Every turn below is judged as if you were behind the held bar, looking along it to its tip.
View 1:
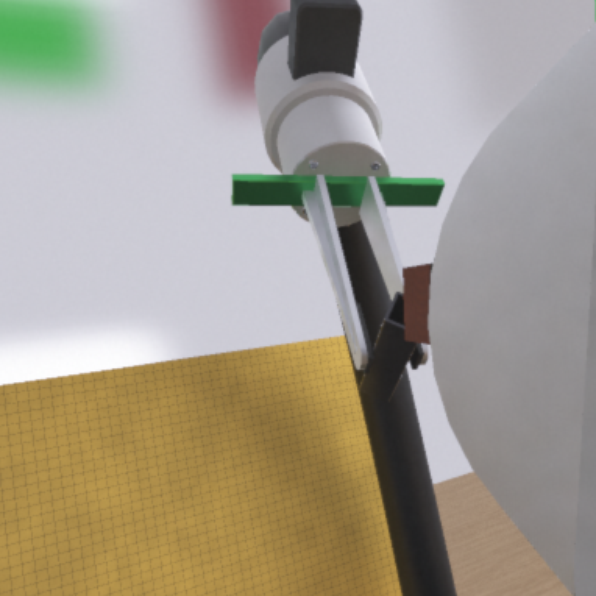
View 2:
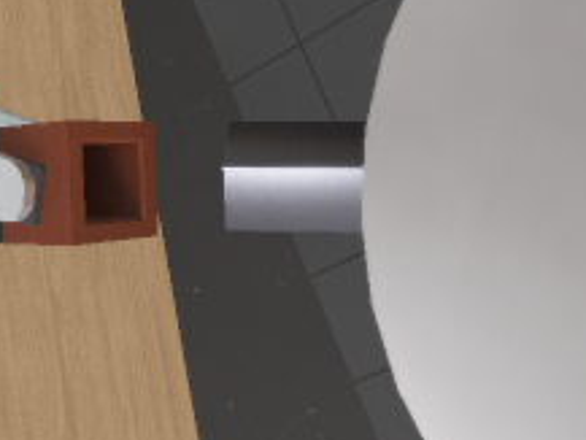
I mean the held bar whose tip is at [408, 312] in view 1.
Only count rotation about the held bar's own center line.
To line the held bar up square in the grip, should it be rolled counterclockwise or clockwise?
Clockwise
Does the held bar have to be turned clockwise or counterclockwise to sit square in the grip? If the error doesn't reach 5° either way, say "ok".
Clockwise
